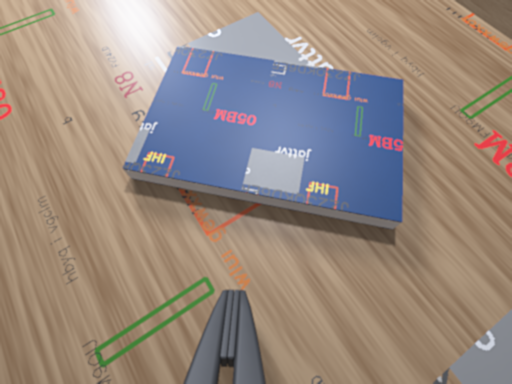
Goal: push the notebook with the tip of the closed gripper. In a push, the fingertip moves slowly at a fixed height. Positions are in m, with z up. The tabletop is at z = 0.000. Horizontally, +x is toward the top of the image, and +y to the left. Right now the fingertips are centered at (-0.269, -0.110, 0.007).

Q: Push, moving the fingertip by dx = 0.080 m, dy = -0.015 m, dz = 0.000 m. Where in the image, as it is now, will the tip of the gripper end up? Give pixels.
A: (267, 137)

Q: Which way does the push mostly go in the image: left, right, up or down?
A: up

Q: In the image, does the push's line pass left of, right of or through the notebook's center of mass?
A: Through it

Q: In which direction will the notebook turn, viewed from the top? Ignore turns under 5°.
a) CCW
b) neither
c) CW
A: b

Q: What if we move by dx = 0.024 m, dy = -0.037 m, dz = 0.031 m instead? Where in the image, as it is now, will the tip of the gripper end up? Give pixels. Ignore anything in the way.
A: (331, 216)

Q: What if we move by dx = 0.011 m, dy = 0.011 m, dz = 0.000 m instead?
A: (210, 267)
